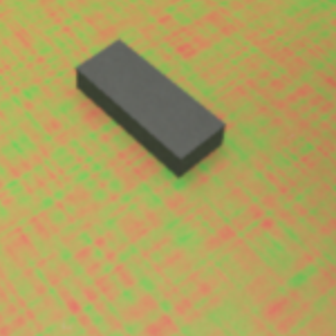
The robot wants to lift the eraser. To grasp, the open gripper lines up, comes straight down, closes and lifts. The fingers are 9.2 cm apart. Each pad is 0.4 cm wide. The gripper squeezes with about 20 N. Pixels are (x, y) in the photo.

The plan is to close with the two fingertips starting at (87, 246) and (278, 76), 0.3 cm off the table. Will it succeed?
Yes
